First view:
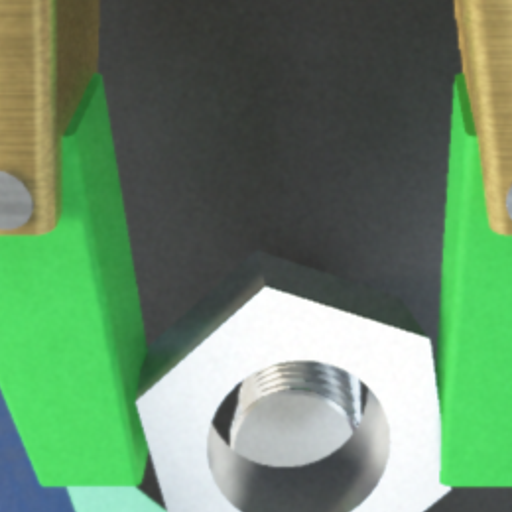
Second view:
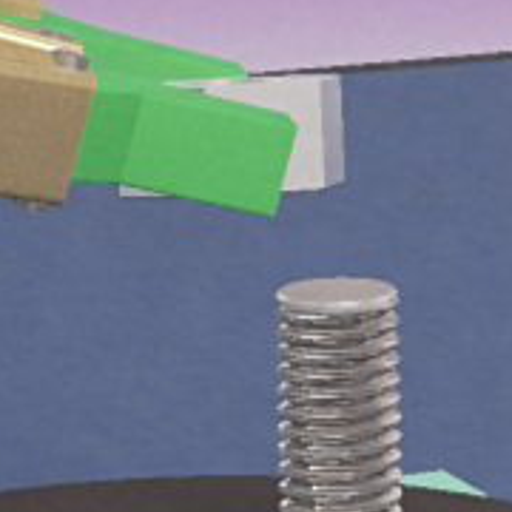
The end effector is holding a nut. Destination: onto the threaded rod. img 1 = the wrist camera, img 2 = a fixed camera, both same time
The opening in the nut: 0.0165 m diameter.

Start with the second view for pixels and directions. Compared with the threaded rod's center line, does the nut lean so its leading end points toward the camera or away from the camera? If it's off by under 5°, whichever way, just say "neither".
toward
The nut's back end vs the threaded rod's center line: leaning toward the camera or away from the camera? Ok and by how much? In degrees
7° away
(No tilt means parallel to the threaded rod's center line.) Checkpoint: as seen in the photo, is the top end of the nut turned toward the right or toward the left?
left
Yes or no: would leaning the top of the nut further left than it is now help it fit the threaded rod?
no
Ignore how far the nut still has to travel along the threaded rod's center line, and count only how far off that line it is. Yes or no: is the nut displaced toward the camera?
Yes
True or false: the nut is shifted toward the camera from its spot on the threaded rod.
True
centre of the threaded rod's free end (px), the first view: (295, 451)
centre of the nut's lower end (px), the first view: (287, 392)
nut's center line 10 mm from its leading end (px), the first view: (296, 431)
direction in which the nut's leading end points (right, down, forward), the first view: [-0.14, -0.43, 0.89]
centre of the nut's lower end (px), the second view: (234, 189)
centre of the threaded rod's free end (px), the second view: (336, 290)
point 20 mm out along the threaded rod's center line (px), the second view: (333, 135)
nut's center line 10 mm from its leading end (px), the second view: (230, 110)
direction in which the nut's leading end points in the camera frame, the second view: [0.04, 1.00, 0.04]
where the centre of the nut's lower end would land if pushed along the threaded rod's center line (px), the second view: (236, 296)
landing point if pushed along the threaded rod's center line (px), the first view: (292, 348)
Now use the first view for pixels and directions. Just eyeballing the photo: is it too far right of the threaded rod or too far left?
It's too far left.
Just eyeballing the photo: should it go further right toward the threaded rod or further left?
It should go further right.
